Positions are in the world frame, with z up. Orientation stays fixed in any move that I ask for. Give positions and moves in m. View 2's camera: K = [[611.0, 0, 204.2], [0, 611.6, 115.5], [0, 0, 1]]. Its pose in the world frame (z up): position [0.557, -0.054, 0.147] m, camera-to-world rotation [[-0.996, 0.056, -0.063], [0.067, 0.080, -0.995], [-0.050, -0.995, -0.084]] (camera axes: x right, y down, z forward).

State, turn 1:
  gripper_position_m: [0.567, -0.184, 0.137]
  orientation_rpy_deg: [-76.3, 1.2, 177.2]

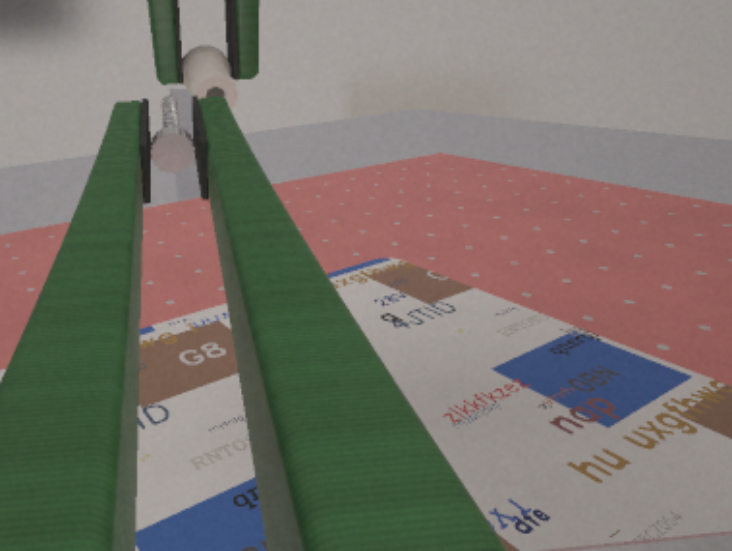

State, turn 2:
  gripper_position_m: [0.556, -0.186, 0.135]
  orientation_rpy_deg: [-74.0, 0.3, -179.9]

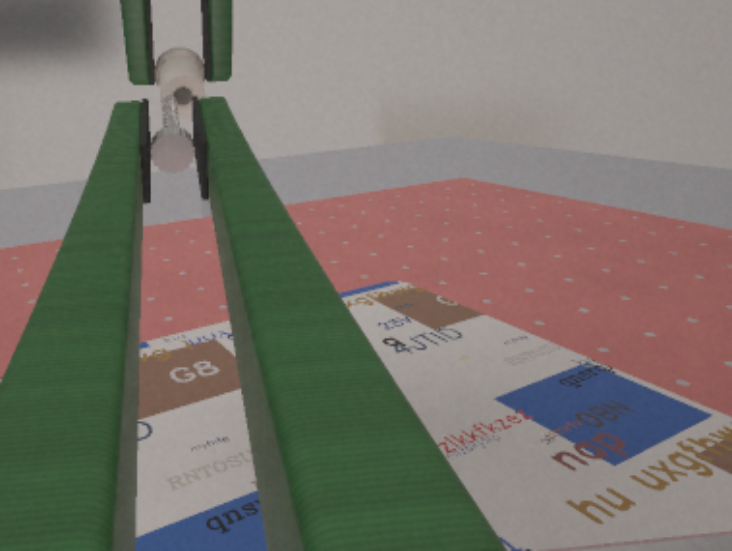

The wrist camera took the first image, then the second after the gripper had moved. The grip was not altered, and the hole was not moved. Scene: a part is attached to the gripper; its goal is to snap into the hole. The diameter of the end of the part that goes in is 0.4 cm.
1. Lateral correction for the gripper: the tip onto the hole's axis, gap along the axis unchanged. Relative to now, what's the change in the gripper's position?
[-0.004, 0.000, 0.000]
